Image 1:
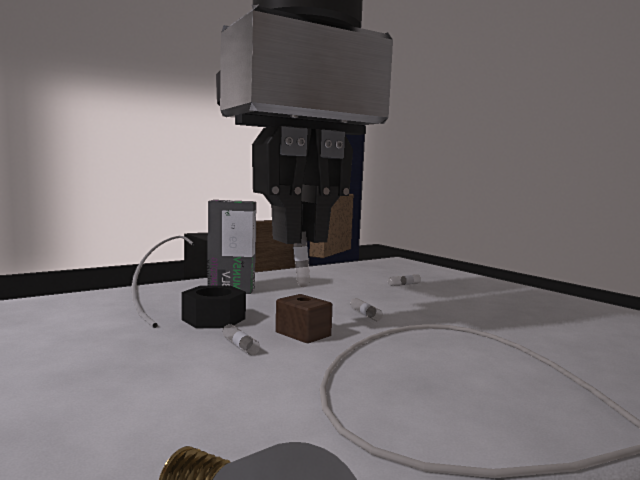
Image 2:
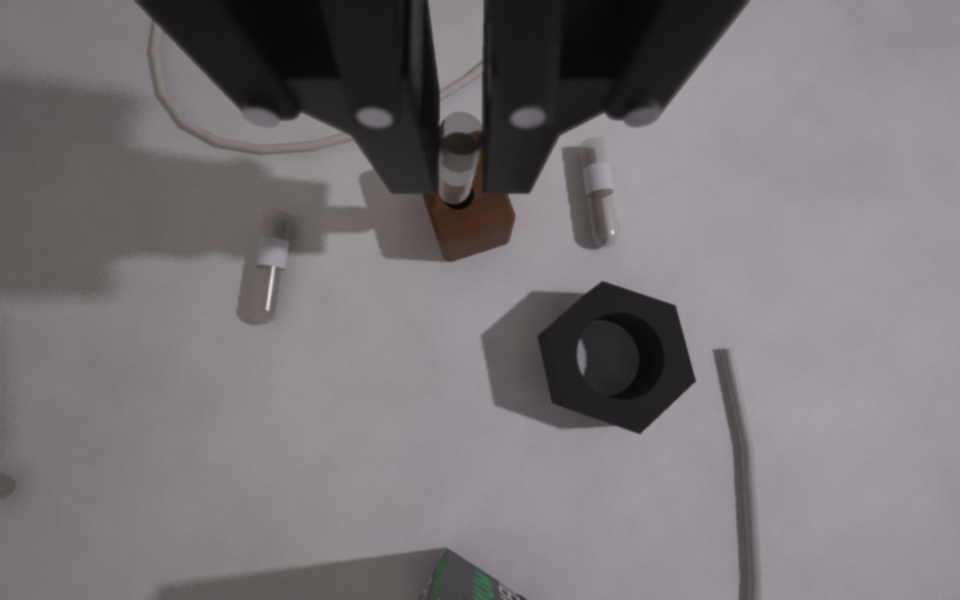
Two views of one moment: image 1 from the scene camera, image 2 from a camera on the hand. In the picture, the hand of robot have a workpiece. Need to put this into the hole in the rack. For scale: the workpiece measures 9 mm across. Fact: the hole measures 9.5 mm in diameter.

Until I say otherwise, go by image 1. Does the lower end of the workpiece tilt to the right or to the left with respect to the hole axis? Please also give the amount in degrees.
right, 7°

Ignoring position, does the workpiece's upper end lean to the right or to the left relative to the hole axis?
left

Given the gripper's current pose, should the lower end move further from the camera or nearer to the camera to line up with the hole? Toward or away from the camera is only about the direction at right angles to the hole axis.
nearer
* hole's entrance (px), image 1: (303, 299)
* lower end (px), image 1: (304, 287)
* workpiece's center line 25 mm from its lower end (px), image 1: (300, 250)
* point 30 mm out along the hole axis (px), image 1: (305, 255)
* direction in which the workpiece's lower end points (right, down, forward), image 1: [0.09, 0.99, 0.12]
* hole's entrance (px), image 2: (458, 194)
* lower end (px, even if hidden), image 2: (453, 191)
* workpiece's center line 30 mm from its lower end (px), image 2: (459, 148)
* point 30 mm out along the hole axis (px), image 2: (453, 144)
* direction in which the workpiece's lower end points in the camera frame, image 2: [-0.10, 0.08, 0.99]
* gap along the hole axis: 7.8 mm
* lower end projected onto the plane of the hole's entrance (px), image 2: (454, 202)
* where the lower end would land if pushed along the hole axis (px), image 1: (303, 298)

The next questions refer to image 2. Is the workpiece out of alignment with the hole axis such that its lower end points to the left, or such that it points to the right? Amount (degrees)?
left, 5°

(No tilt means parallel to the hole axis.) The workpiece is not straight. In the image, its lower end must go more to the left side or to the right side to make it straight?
right
